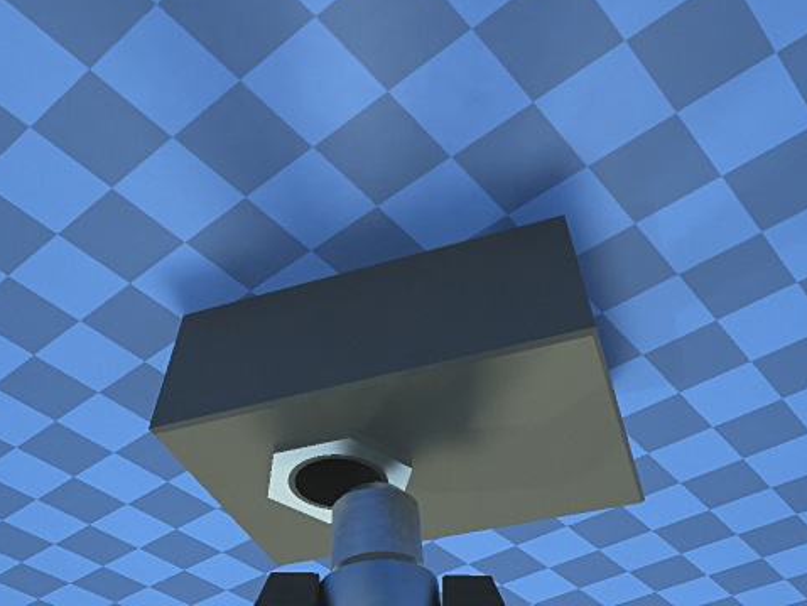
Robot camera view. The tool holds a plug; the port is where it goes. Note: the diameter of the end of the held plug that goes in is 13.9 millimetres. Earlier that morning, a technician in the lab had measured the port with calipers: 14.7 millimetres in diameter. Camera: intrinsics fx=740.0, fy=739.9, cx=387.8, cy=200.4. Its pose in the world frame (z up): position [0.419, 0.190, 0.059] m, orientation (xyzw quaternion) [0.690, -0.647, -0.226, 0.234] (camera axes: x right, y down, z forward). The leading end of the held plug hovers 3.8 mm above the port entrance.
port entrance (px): (338, 483)
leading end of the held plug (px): (375, 498)
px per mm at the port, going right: 6.0
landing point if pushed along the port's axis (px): (375, 477)

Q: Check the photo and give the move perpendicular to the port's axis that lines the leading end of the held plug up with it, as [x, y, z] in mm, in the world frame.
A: [-2.3, 6.1, 0.0]

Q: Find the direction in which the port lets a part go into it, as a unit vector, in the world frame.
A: [0.00, 0.00, -1.00]

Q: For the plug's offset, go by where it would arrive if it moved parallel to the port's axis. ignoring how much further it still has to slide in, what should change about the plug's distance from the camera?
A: make it farther

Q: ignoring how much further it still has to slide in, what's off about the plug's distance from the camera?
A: it's too close

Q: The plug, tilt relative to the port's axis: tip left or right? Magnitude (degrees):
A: 3 degrees left

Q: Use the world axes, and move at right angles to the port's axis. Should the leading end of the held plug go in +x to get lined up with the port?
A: no

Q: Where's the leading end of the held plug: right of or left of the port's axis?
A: right

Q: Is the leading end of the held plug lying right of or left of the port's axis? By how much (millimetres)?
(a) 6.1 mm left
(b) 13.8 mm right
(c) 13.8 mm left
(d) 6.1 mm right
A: d
